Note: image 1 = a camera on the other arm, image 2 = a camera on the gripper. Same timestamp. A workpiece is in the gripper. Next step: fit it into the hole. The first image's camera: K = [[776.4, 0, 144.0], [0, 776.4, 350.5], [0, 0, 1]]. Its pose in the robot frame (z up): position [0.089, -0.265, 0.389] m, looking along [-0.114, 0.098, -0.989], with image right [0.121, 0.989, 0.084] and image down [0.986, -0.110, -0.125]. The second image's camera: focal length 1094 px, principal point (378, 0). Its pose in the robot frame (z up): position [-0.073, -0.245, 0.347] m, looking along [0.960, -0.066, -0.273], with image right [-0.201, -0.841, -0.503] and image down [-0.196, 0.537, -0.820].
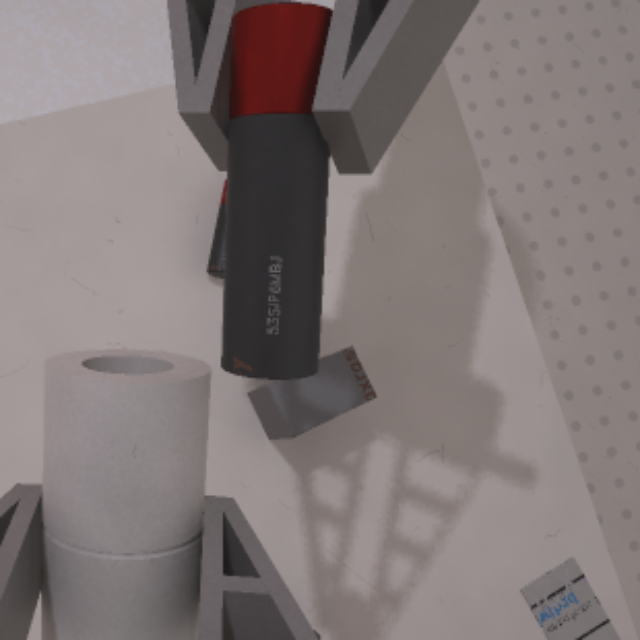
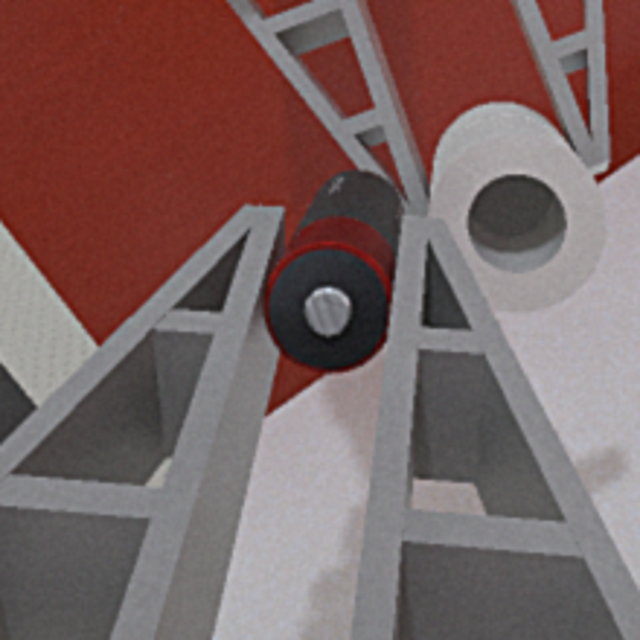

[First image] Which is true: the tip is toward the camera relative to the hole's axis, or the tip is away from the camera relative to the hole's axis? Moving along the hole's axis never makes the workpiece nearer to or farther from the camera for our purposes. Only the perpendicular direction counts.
toward

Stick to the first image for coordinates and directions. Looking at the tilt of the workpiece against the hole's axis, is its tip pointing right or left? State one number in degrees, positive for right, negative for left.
1.2
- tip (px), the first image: (269, 370)
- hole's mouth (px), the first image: (127, 364)
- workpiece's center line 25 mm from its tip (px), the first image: (276, 199)
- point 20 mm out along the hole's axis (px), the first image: (131, 241)
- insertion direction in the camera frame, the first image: [-0.03, 0.98, 0.18]
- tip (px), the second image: (357, 215)
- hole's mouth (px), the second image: (516, 223)
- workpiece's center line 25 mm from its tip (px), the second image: (345, 254)
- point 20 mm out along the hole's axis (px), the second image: (525, 253)
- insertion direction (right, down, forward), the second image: [0.07, 0.00, 1.00]
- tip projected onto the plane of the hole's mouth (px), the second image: (359, 212)
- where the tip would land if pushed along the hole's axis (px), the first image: (268, 385)
